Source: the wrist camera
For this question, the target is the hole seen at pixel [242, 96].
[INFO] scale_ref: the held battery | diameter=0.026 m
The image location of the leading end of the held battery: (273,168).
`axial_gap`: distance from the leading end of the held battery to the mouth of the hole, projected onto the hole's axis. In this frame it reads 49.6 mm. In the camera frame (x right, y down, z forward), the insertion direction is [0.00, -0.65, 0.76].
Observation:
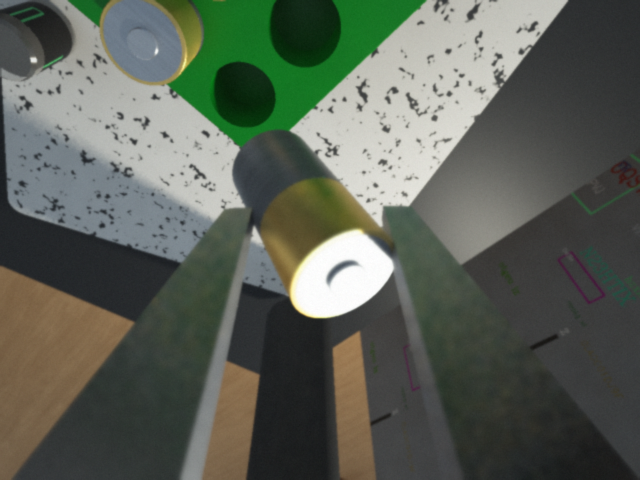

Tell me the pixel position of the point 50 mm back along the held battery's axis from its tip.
(345,277)
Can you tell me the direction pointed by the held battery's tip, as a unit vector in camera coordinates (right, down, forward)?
[-0.40, -0.61, 0.69]
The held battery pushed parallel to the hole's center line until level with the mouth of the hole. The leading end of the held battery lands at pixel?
(282,107)
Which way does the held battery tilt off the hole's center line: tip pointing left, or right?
Left
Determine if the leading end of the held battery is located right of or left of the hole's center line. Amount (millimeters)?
Right, 16.5 mm
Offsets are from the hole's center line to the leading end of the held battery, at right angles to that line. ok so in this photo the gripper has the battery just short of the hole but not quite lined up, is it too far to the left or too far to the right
too far to the right
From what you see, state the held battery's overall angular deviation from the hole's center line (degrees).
23°
